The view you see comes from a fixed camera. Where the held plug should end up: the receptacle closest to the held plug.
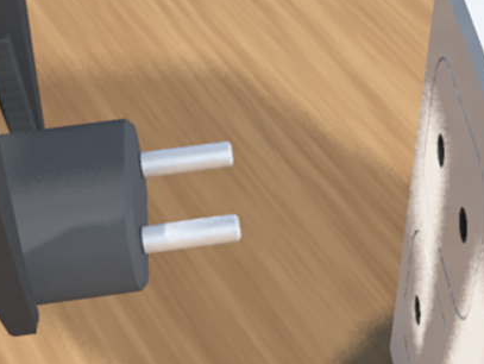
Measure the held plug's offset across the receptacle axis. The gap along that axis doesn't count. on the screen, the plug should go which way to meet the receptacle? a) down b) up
a
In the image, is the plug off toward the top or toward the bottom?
Top
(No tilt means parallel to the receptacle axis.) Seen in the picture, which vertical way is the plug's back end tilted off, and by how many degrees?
Down, 5°
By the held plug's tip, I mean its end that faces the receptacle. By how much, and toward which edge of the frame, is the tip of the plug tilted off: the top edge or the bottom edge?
5° toward the top edge
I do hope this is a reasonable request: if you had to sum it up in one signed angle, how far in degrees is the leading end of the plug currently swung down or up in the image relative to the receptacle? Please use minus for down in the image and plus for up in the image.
+5°
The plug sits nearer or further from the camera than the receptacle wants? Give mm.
Further, 2.3 mm.
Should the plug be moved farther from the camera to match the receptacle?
No
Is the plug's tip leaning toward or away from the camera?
It's leaning toward the camera.
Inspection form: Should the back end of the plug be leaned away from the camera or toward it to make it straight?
The back end should be leaned 5° toward the camera.
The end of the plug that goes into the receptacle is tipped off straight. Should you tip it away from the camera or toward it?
away
